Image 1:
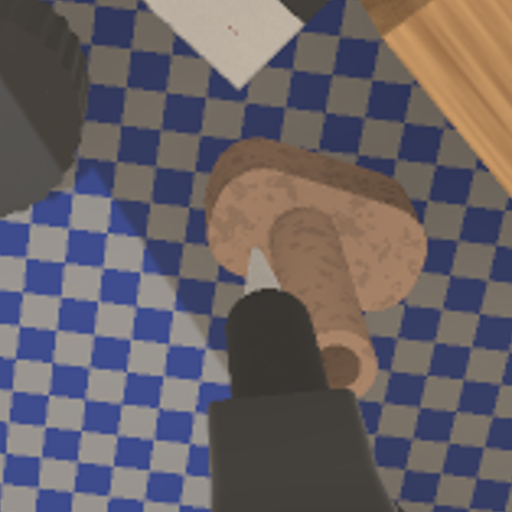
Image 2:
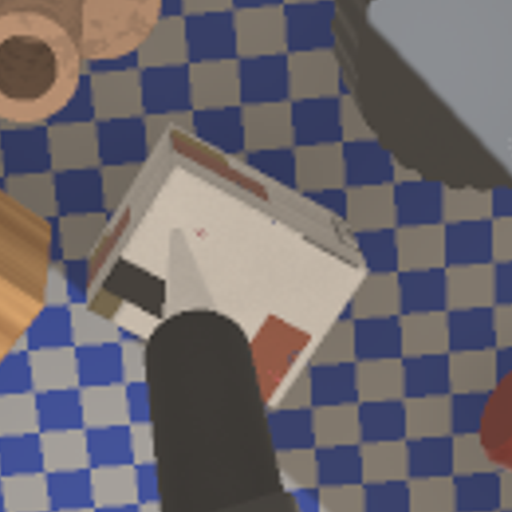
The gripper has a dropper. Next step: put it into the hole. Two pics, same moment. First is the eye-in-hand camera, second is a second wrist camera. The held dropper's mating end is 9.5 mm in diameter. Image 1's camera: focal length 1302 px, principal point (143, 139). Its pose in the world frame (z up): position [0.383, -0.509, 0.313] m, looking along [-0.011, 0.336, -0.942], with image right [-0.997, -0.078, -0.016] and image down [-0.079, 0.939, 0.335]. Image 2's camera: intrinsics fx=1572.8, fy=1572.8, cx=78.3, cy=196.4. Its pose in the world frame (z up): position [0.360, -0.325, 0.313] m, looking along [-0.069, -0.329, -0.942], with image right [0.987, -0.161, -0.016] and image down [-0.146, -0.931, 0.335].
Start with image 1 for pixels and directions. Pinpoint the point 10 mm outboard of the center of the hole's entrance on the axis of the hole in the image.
(341, 394)
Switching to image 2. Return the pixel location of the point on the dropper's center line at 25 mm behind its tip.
(190, 313)
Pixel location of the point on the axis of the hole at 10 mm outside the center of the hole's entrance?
(20, 86)
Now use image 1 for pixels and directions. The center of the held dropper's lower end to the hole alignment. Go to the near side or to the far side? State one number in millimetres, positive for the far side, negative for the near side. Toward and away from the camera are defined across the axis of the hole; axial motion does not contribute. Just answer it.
31.2
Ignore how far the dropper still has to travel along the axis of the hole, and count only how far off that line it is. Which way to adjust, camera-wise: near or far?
Far.
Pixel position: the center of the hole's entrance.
(334, 367)
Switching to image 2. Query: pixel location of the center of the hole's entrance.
(23, 68)
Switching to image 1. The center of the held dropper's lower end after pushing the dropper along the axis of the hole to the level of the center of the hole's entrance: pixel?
(253, 236)
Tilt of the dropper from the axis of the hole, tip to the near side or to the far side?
Far side
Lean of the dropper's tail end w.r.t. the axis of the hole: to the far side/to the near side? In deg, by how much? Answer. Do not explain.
5° to the near side
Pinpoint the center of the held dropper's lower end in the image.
(256, 252)
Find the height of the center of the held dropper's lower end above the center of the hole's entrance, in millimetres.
7.2
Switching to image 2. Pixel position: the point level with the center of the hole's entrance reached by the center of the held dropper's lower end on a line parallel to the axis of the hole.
(174, 216)
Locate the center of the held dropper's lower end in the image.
(176, 233)
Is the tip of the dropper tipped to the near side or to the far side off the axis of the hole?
Near side
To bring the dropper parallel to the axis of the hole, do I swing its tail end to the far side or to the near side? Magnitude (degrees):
5° to the near side
